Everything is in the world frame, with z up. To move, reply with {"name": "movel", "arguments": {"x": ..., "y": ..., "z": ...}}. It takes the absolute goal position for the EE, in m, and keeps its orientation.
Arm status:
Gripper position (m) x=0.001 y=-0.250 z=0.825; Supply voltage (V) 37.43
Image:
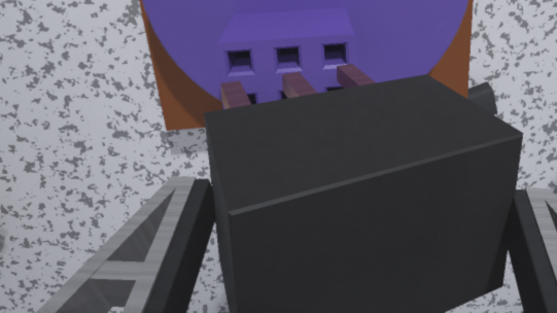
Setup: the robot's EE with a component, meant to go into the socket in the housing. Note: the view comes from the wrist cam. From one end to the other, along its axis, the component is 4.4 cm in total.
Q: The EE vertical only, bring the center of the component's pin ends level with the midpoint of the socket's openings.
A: {"name": "movel", "arguments": {"x": 0.001, "y": -0.250, "z": 0.805}}
